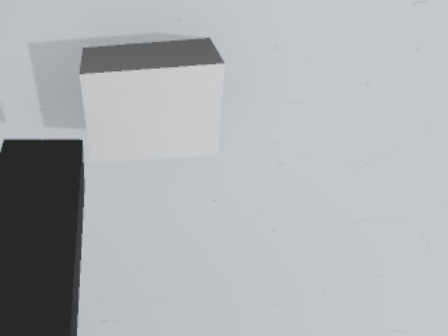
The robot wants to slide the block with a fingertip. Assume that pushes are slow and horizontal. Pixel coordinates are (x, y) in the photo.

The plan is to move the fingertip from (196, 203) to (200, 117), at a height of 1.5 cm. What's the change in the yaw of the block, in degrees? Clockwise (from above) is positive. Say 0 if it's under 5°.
-29
